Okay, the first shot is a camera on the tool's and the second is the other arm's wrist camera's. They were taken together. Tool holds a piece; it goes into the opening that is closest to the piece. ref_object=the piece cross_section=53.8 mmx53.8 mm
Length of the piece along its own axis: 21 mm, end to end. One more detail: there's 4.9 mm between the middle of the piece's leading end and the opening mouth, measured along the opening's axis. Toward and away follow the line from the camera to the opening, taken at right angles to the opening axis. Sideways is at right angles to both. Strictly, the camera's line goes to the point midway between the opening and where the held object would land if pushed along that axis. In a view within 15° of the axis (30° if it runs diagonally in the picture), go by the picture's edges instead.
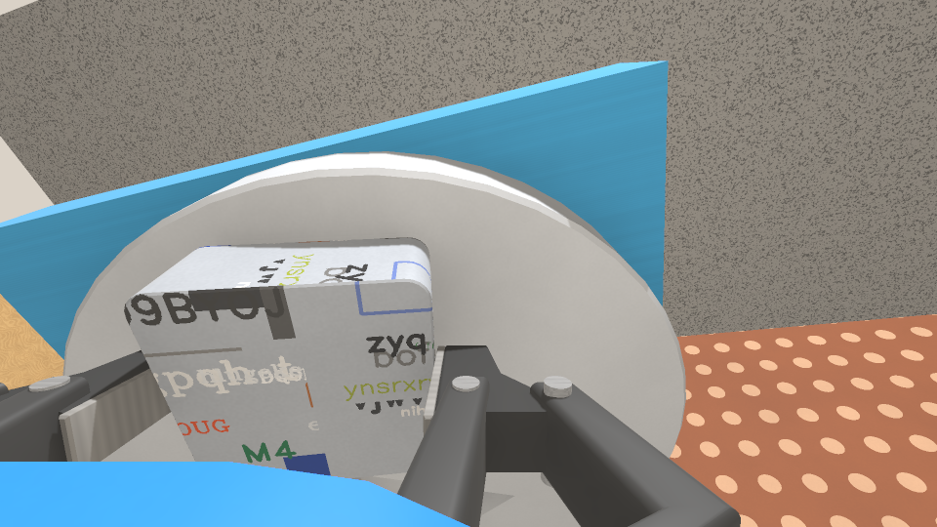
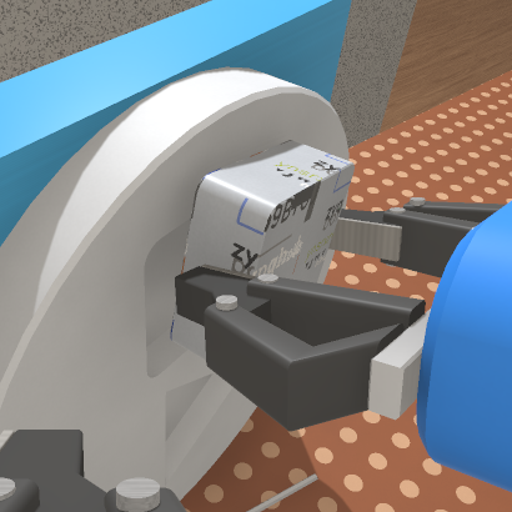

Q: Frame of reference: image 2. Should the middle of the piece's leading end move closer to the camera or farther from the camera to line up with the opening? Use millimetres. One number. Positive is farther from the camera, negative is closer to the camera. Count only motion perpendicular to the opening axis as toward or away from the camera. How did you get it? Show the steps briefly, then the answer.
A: Image 2: leading end at [233, 238], opening at [207, 276]
Image 1: leading end at [329, 336], opening at [339, 370]
Let g be the gap along the axis, d the offset away from image 2's camera, and s the offset downward in image 2
s ≈ -14.1 mm
In image 2 it looks 0.8 mm out along the axis: 0.9 g + 0.43 d + 0.02 s = 0.8
In image 1 it looks -5.1 mm across the axis (right is positive): 0.98 d - 0.18 s = -5.1
Solving: g = 4.9 mm, d = -7.8 mm
Answer: 7.8
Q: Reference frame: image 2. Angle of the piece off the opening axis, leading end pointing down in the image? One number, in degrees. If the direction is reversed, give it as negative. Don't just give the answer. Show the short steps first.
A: Leading end at [233, 238]
20 mm back along its center line: [290, 266]
If it were straight, that would be at [288, 268]
The difference has a component of 3.5 px up in the image
At about 3.49 px/mm, that's 3.5 / 3.49 = 1.0 mm
Its rear end leans asin(1.0 / 20) = 3° that way, so its leading end points down in the image
Answer: 3
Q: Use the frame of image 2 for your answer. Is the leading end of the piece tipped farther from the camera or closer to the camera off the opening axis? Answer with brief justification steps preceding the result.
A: If it were straight, the piece would be seen about 65° from end-on
It's seen about 67° from end-on
Its rear end leans 67 - 65 = 2° farther from the camera, so its leading end points closer to the camera
Answer: closer
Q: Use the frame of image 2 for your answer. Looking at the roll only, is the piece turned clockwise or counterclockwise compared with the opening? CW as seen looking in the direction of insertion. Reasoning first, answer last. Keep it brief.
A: Across its leading end, its midline runs from [216, 310] to [252, 154]
Matched to the opening, that would run from [226, 301] to [240, 161]
So it's rolled about 13° clockwise
Answer: clockwise
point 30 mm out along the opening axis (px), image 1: [304, 467]
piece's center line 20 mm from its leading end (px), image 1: [308, 394]
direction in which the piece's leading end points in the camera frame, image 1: [-0.11, -0.44, 0.89]
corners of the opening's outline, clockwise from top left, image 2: [143, 250], [270, 162], [250, 294], [147, 385]
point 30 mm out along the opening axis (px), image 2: [285, 322]
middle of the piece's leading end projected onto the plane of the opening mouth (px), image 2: [220, 231]
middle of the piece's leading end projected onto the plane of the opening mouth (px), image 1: [334, 325]
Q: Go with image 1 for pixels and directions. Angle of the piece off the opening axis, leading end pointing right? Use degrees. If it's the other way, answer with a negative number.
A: -2
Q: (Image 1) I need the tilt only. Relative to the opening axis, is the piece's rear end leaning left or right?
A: right
